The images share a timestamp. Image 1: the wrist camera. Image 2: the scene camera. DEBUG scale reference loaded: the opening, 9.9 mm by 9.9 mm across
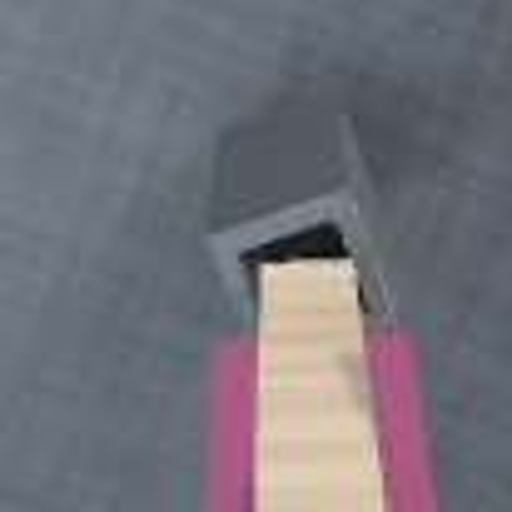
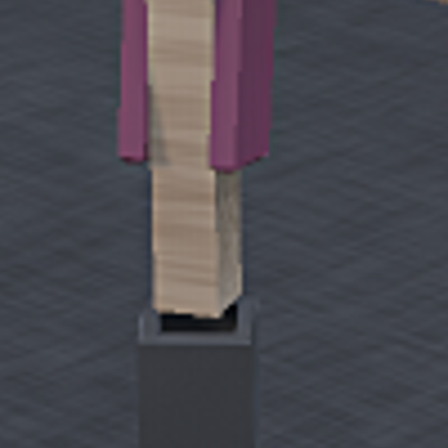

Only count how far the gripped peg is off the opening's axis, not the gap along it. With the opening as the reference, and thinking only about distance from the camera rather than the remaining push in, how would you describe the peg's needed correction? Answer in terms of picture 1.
Closer to the camera

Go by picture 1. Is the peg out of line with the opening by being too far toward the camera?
No

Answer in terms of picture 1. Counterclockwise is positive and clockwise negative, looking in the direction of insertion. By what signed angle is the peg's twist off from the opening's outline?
-17.4°
